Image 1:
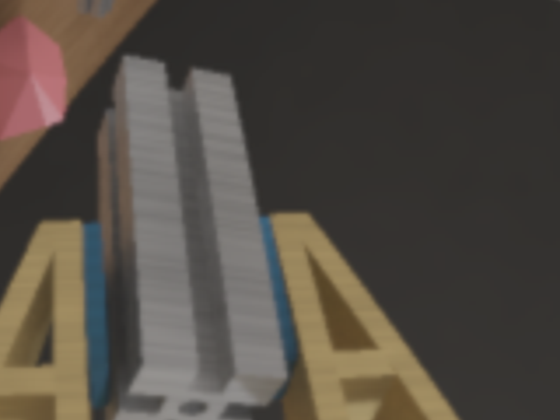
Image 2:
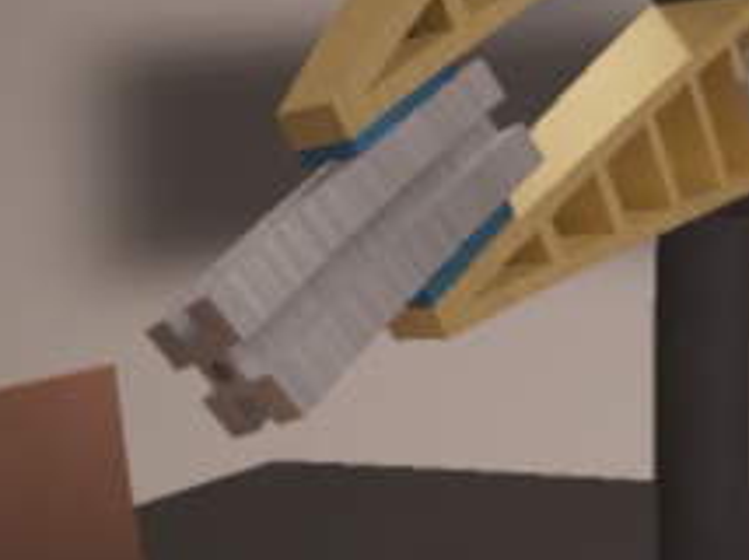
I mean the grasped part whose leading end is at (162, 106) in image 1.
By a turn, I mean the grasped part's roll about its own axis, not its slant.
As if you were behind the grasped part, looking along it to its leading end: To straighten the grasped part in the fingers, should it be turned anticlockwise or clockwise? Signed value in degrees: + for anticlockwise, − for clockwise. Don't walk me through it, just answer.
+14
